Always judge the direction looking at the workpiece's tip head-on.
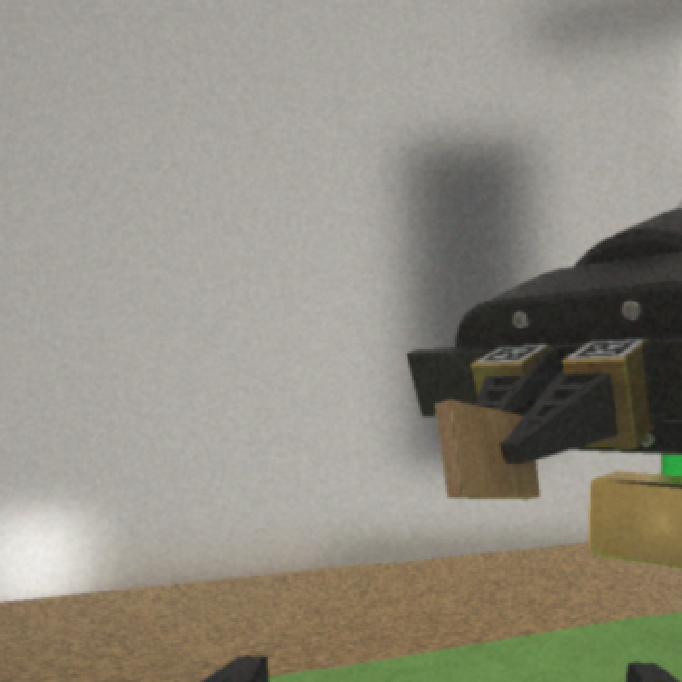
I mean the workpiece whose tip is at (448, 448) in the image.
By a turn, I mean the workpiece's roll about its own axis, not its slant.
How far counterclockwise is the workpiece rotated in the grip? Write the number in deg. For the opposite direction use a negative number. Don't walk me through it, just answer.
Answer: +14
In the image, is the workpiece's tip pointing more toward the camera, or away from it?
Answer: Toward
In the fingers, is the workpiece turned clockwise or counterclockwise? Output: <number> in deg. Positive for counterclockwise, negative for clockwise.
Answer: +14
